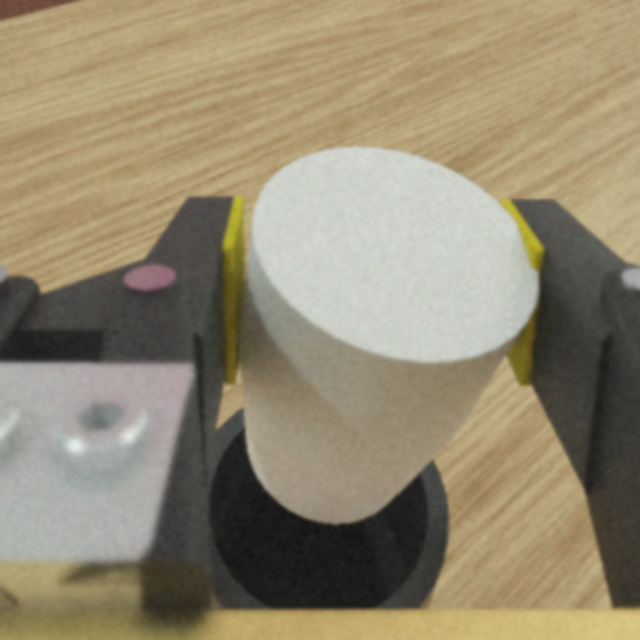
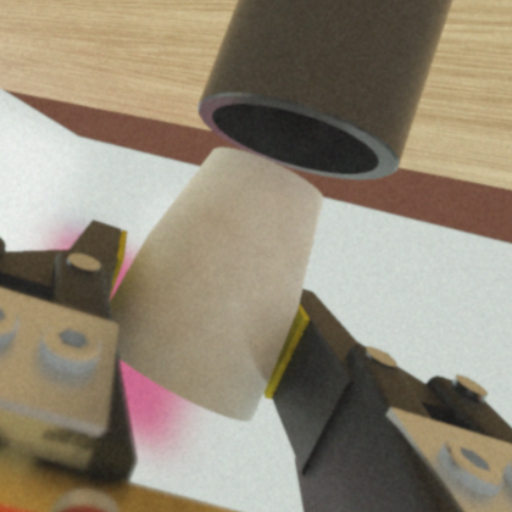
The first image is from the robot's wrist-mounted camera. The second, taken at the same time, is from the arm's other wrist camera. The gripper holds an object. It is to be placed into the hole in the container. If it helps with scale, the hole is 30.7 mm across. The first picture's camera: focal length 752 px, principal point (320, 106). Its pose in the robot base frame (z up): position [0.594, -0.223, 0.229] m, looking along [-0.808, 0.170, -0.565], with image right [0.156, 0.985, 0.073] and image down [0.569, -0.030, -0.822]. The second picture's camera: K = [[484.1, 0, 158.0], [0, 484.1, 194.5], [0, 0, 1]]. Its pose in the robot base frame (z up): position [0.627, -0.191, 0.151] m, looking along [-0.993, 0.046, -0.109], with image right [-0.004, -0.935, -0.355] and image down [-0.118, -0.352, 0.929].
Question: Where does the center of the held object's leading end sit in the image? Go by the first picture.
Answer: (327, 440)
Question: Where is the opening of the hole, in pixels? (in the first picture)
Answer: (319, 498)
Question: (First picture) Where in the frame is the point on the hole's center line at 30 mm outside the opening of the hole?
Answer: (337, 363)
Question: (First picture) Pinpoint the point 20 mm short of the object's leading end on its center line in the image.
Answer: (358, 350)
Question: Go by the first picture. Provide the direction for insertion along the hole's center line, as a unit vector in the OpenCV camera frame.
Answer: [-0.07, 0.82, 0.56]
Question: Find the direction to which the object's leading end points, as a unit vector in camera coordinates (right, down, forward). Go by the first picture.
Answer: [-0.19, 0.81, 0.56]
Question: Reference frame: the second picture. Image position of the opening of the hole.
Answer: (290, 142)
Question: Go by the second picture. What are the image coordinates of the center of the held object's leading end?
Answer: (266, 177)
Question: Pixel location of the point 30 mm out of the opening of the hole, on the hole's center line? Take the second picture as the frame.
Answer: (235, 297)
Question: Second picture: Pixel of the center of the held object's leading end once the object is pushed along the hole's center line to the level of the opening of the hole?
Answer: (277, 144)
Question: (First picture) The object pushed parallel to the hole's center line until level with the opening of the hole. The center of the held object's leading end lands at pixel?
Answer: (324, 466)
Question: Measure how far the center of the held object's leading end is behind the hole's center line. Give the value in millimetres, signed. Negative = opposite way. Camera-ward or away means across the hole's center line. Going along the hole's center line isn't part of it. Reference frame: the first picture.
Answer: 4.6
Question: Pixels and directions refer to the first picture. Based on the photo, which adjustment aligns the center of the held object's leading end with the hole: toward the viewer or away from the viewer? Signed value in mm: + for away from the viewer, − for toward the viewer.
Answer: -4.6
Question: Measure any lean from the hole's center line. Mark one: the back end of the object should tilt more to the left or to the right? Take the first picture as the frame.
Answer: left
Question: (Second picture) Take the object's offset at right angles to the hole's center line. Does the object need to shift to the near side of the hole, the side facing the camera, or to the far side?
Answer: near
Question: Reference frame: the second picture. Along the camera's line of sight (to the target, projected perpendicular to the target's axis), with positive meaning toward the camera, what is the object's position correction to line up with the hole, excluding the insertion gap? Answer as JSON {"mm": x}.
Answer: {"mm": 4.1}
